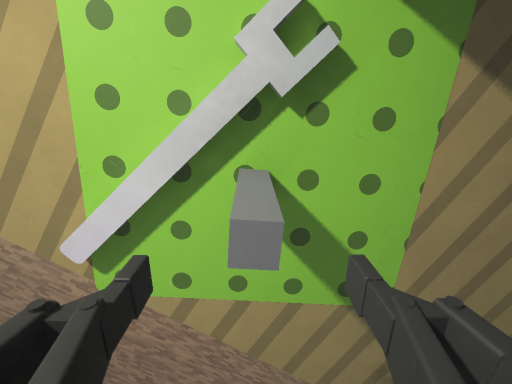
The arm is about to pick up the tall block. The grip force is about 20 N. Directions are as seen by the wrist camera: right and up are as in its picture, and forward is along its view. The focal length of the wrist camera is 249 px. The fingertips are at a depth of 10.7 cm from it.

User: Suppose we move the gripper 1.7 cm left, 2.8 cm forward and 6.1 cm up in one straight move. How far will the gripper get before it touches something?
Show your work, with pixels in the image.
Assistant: Path of the gripper's tip: (249, 272) to (219, 144)
Height above the table: 12.7 cm to 8.1 cm
Nothing is in the way.
Answer: All the way

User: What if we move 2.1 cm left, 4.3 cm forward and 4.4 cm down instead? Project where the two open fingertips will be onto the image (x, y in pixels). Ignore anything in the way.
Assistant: (146, 323) and (285, 322)

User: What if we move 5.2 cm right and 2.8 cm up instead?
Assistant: (272, 208) and (464, 208)

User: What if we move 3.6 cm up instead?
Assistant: (151, 188) and (346, 189)

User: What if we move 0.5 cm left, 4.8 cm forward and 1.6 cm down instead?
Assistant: (176, 274) and (310, 273)

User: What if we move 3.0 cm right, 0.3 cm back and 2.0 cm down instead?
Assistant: (221, 323) and (419, 321)

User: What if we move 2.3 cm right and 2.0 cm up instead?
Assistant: (205, 227) and (399, 227)

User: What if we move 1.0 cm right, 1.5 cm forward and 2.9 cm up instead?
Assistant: (185, 202) and (355, 203)
